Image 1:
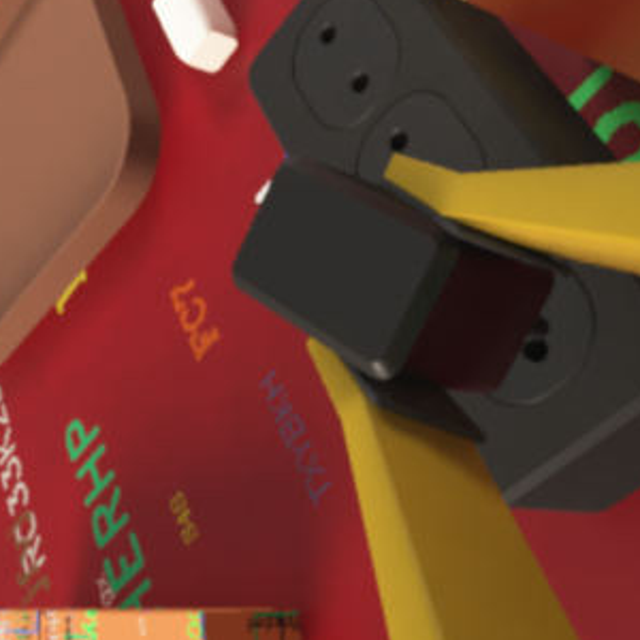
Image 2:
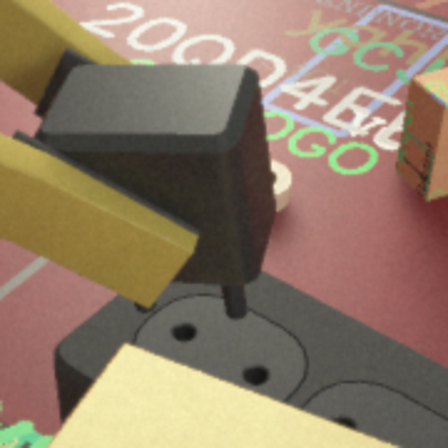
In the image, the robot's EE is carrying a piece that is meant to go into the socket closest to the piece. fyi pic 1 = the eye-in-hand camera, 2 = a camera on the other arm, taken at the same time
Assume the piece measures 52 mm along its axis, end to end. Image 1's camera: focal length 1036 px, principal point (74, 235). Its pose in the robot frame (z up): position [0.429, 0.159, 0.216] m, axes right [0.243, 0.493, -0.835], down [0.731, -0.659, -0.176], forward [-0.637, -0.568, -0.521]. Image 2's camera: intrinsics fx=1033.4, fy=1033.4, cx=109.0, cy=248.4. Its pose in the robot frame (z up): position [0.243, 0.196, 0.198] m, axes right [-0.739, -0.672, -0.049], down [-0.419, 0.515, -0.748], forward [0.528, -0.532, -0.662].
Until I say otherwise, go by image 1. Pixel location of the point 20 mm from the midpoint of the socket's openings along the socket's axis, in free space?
(442, 295)

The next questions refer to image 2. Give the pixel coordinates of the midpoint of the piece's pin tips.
(191, 310)

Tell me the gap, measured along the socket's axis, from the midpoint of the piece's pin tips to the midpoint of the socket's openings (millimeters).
13.4

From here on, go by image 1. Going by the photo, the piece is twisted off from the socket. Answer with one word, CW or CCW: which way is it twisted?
CCW

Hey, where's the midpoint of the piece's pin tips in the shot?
(492, 303)

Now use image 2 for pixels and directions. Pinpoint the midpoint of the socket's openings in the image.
(219, 353)

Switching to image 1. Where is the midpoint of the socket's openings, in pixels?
(509, 310)

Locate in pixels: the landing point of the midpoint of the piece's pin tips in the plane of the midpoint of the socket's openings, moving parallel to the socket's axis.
(536, 313)

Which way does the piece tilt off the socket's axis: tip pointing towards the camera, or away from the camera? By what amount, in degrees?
9.0 degrees away

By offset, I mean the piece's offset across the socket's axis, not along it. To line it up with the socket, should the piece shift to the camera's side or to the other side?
the other side

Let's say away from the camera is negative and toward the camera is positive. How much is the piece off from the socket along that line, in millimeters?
+5.9 mm

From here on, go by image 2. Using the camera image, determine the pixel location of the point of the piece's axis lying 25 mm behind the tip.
(170, 218)

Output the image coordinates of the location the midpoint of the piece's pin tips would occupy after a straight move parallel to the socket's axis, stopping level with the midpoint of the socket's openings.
(190, 355)
